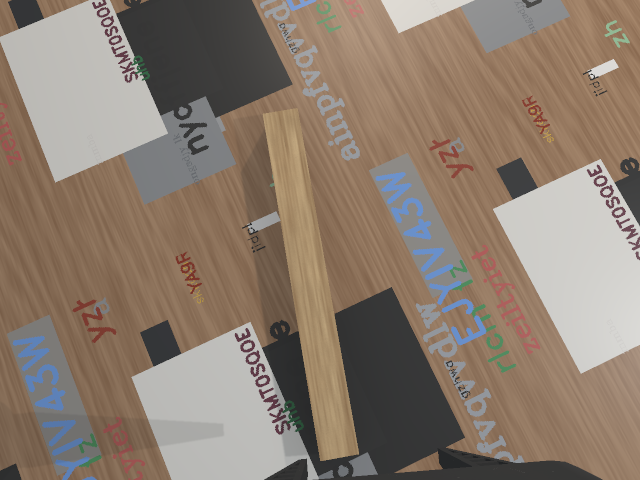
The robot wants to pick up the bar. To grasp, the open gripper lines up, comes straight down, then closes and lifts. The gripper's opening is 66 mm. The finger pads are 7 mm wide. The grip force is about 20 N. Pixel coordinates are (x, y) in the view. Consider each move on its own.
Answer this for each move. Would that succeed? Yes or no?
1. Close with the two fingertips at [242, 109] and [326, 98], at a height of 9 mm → No
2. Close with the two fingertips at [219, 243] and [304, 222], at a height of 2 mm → No
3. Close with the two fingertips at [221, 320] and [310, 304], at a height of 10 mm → No
